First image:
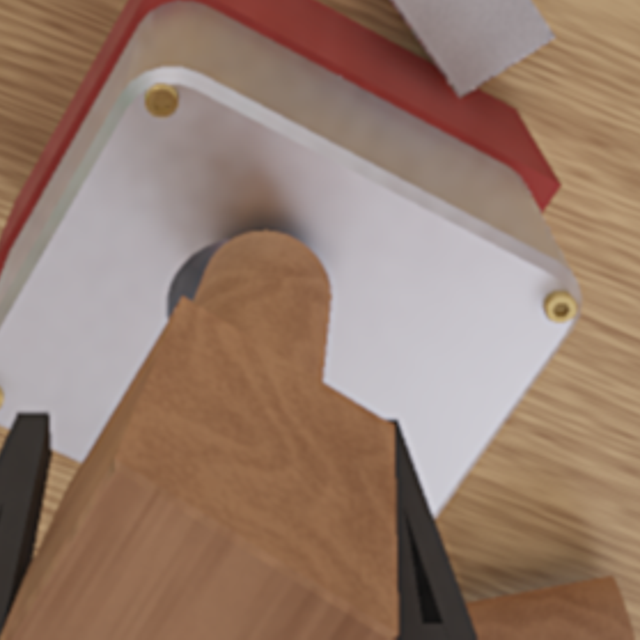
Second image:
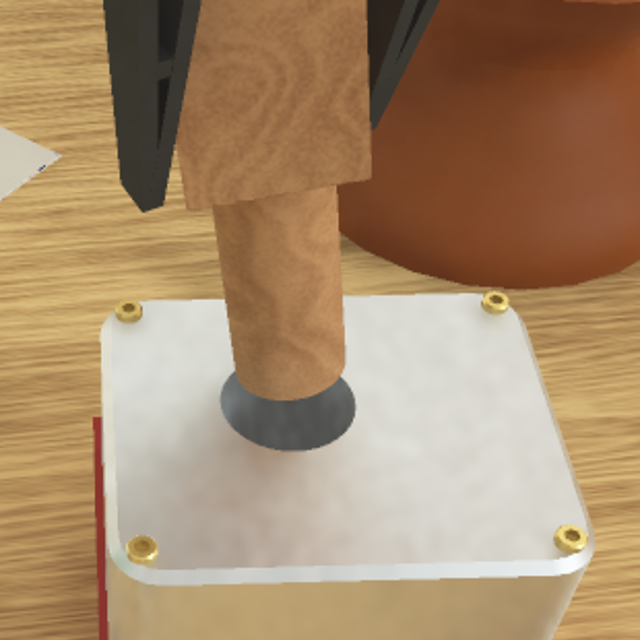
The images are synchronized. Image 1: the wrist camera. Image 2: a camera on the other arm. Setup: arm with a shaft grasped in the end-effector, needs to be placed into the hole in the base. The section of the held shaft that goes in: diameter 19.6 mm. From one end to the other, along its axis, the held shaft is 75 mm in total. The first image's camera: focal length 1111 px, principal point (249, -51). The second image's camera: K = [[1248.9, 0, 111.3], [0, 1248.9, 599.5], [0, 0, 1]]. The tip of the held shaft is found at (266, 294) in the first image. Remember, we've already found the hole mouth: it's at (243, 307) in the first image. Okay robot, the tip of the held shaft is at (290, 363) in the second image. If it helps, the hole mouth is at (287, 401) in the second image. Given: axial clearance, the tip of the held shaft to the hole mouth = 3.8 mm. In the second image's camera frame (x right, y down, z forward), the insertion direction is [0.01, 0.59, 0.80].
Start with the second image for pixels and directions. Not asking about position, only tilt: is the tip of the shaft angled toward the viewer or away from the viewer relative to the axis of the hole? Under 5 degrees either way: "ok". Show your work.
If it were straight, the shaft would be seen about 48° from end-on
It's seen about 50° from end-on
Its rear end leans 50 - 48 = 2° away from the viewer, so its tip points toward the viewer
Answer: ok

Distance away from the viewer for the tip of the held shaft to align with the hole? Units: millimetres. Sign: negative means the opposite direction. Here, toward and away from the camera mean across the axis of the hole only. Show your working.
The second image: tip at (290, 363), hole at (287, 401)
The first image: tip at (266, 294), hole at (243, 307)
Let g be the gap along the axis, d the offset away from the second image's camera, and s the offset to the right in the second image
s ≈ -0.6 mm
In the second image it looks 6.8 mm out along the axis: 0.72 g + 0.7 d = 6.8
In the first image it looks -1.9 mm out along the axis: 0.54 g - 0.63 d + 0.56 s = -1.9
Solving: g = 3.8 mm, d = 5.8 mm
Answer: -5.8
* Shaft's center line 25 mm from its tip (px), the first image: (246, 376)
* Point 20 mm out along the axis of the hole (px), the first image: (243, 391)
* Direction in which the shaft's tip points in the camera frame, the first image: [0.12, -0.11, 0.99]
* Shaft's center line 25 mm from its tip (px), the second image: (278, 244)
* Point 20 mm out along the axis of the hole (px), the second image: (301, 314)
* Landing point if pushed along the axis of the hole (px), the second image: (287, 378)
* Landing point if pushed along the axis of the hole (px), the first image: (266, 280)
